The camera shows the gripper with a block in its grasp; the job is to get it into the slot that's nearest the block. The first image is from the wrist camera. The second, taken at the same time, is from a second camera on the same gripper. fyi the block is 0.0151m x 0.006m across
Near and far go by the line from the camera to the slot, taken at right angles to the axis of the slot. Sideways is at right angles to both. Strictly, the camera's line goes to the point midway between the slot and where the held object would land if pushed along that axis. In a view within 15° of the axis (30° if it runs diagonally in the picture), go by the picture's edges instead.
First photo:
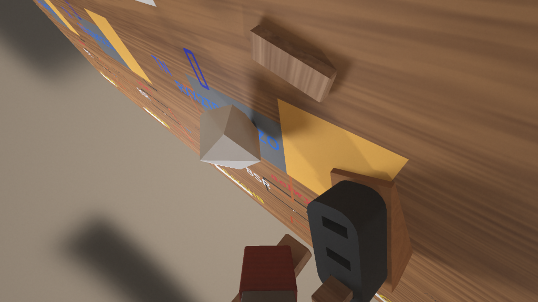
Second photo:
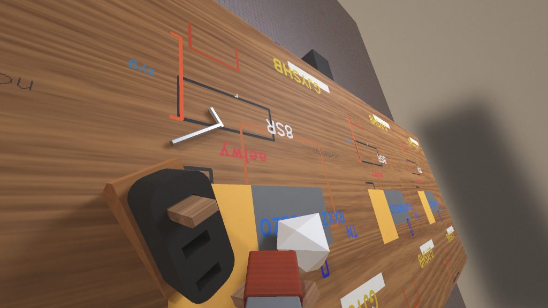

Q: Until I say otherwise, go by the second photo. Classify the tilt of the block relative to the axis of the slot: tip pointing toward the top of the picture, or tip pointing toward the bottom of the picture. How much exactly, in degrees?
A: 9 degrees down
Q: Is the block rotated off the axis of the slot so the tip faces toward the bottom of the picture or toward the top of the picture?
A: down
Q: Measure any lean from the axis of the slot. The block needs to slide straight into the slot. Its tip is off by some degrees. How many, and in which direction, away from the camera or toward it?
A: 18 degrees, away from the camera.
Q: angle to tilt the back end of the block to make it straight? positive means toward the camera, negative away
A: -18°
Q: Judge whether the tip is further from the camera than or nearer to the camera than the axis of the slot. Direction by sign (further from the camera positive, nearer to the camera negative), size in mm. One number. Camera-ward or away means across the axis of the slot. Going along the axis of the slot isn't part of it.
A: +4.3
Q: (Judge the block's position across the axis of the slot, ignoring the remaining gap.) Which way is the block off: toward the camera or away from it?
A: Away from the camera, 4.3 mm.
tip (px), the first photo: [299, 243]
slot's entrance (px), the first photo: [334, 226]
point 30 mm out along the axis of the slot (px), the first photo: [295, 260]
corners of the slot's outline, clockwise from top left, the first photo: [321, 215], [346, 227], [347, 239], [322, 225]
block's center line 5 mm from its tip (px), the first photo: [293, 251]
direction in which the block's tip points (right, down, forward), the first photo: [0.67, -0.66, 0.35]
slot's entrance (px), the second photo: [209, 276]
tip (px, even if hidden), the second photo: [242, 290]
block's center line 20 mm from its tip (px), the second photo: [267, 294]
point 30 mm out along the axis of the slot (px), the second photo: [246, 297]
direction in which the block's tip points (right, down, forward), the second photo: [-0.68, 0.32, 0.66]
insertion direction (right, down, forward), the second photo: [-0.80, -0.01, 0.60]
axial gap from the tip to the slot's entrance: 22.8 mm
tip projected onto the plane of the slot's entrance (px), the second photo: [215, 275]
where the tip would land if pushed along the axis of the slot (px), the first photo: [328, 219]
